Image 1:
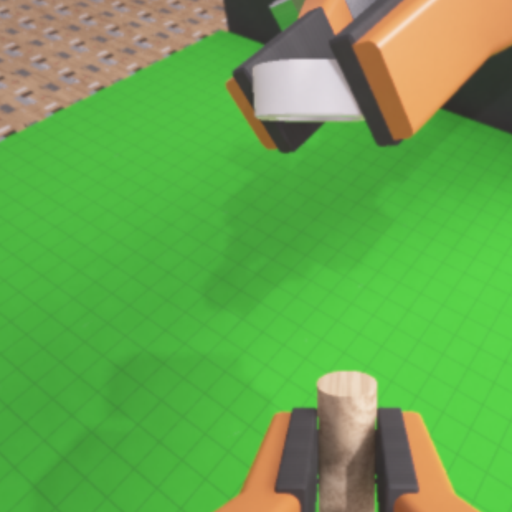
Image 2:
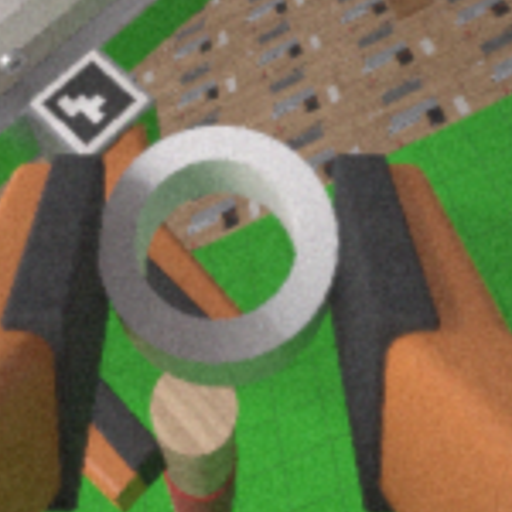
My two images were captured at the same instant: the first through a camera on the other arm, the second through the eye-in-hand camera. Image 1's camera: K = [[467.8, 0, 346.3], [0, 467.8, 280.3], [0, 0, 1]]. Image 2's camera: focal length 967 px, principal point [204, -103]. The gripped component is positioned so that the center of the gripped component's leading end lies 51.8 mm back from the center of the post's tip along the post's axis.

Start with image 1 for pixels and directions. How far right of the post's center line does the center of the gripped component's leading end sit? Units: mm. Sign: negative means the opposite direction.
-5.1

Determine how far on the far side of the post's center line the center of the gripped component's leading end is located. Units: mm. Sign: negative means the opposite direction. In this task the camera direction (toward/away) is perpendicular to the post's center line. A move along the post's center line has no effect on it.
0.6

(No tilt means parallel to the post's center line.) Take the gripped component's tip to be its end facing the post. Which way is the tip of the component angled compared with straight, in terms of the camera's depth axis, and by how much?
Away from the camera, 4.2°

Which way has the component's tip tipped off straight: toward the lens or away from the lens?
Away from the lens, by 4.2°.
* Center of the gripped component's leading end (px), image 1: [318, 118]
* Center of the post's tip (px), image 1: [346, 383]
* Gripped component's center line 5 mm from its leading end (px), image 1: [318, 89]
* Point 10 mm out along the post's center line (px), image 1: [346, 336]
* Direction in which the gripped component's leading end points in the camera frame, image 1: [0.00, 0.96, 0.28]
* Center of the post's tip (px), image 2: [193, 406]
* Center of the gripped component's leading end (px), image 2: [221, 266]
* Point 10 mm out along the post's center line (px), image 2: [192, 391]
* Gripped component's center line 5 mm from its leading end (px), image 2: [218, 247]
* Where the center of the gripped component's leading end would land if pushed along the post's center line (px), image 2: [221, 380]
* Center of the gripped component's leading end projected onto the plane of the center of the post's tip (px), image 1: [321, 382]

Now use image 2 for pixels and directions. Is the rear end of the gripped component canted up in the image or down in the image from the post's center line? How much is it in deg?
2.9° up
